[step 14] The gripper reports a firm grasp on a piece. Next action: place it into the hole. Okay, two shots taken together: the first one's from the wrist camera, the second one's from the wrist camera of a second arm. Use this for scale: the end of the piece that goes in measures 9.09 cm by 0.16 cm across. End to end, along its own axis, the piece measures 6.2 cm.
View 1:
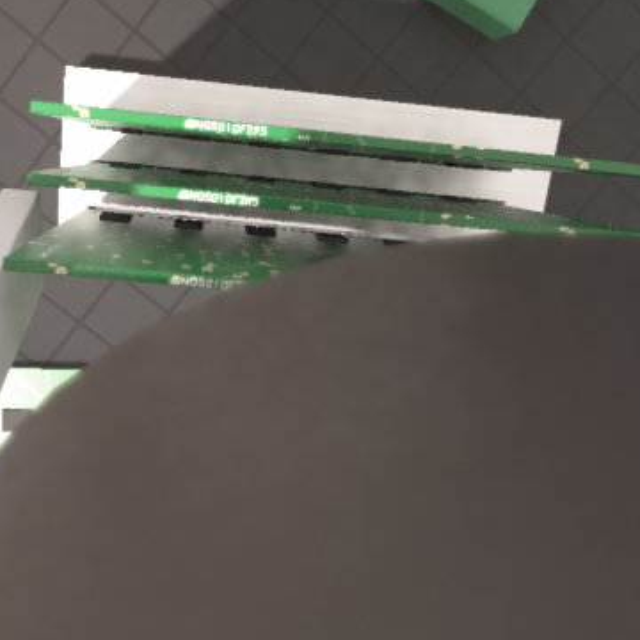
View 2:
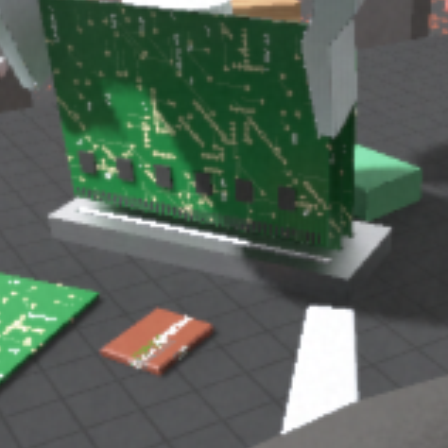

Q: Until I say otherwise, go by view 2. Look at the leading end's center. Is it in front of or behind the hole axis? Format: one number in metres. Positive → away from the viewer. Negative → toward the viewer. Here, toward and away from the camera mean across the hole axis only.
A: 0.000
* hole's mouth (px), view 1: (294, 230)
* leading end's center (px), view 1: (298, 233)
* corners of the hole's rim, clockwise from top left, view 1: (96, 206), (487, 244), (485, 253), (95, 216)
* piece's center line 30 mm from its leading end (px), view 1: (322, 256)
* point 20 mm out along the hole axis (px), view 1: (308, 243)
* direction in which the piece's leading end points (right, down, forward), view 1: [-0.04, -0.22, 0.97]
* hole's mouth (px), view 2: (197, 234)
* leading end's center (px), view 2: (196, 220)
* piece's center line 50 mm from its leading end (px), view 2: (179, 54)
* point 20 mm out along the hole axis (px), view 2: (191, 173)
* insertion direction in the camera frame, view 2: [-0.01, 0.79, 0.61]
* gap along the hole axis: 0.005 m
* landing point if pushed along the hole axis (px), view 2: (197, 234)
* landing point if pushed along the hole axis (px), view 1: (295, 230)
